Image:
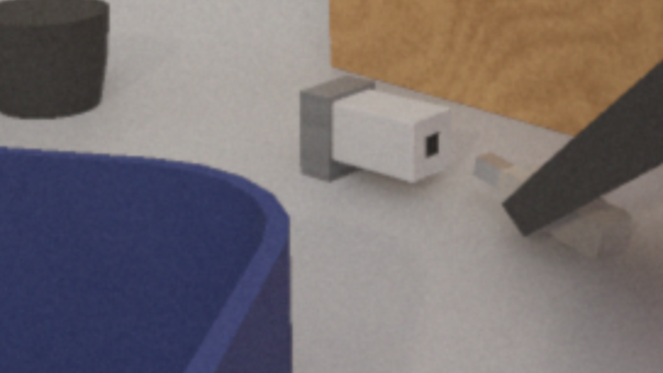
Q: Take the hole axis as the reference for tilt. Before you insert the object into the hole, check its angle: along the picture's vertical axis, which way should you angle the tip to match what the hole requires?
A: Down

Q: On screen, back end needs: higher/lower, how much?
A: Higher, 13°

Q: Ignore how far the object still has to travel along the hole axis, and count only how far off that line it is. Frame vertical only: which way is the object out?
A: Toward the bottom

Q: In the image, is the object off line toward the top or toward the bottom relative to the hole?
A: Toward the bottom

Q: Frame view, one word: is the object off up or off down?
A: down

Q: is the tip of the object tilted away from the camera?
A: yes
